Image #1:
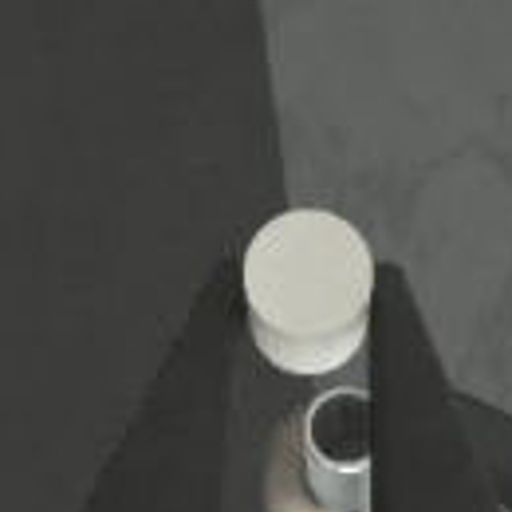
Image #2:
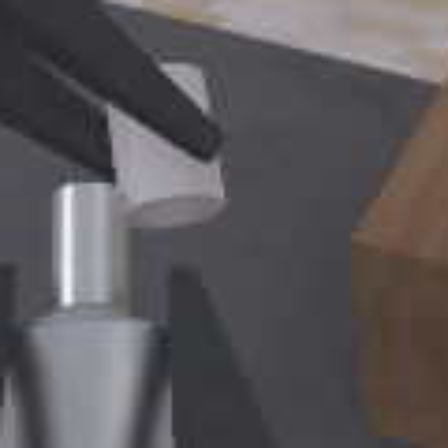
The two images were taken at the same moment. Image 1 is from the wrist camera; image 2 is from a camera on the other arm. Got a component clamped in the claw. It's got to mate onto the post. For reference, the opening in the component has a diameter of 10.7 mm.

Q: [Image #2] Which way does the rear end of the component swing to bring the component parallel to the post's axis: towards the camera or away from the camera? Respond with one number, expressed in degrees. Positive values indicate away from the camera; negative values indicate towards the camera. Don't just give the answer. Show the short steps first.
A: Leading end at (174, 212)
10 mm back along its center line: (163, 144)
If it were straight, that would be at (172, 146)
The difference has a component of 2.9 px towards the camera
At about 3.04 px/mm, that's 2.9 / 3.04 = 1.0 mm
Its rear end leans asin(1.0 / 10) = 6° that way, so its leading end points away from the camera
Answer: +6
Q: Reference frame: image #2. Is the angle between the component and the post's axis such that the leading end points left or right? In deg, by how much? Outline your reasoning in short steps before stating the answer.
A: Leading end at (174, 212)
10 mm back along its center line: (163, 144)
If it were straight, that would be at (172, 146)
The difference has a component of 9.2 px left
At about 7.13 px/mm, that's 9.2 / 7.13 = 1.3 mm
Its rear end leans asin(1.3 / 10) = 7° that way, so its leading end points right
Answer: 7° right
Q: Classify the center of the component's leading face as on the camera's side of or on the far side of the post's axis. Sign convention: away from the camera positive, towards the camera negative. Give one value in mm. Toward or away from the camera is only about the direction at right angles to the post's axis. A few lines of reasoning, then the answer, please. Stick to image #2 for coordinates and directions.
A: Image #2: leading end at (174, 212), post at (89, 197)
Image #1: leading end at (308, 314), post at (345, 428)
Let g be the gap along the axis, d the offset away from image #2's camera, and s the offset to the right in image #2
s ≈ 11.3 mm
In image #2 it looks -2.1 mm out along the axis: 0.92 g - 0.39 d + 0.01 s = -2.1
In image #1 it looks -3.3 mm across the axis (right is positive): -0.91 d + 0.41 s = -3.3
Solving: g = 1.3 mm, d = 8.7 mm
Answer: +8.7
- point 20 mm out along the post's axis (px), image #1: (339, 364)
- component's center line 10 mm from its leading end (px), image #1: (308, 293)
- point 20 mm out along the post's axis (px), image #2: (90, 62)
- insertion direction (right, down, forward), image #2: [0.00, 0.84, -0.54]
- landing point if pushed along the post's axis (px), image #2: (174, 221)
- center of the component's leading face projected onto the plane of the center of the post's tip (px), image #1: (308, 319)
